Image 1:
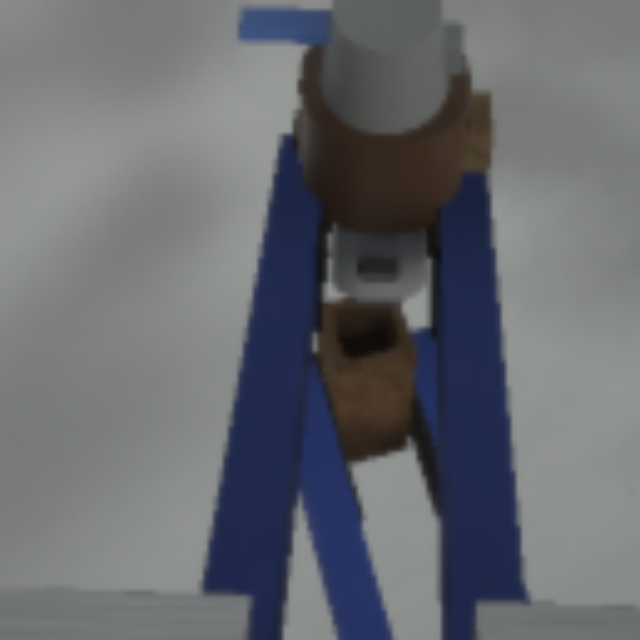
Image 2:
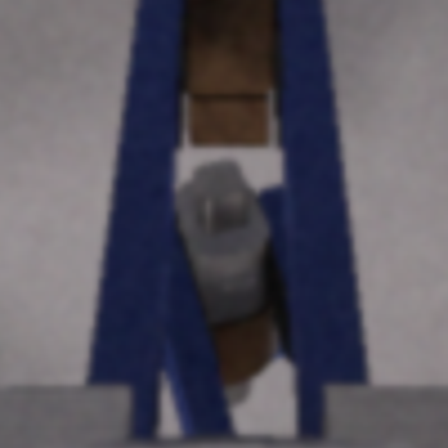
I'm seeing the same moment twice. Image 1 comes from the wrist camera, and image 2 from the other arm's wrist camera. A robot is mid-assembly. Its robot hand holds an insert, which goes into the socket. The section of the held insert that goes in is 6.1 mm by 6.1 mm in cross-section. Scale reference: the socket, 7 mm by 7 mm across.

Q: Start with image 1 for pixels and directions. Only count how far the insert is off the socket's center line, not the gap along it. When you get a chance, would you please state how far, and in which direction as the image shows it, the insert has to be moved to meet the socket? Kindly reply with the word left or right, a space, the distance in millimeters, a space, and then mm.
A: left 1.2 mm

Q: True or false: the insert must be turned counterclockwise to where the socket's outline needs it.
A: True

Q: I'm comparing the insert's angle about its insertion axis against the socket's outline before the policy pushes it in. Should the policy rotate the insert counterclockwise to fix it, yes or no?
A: Yes.
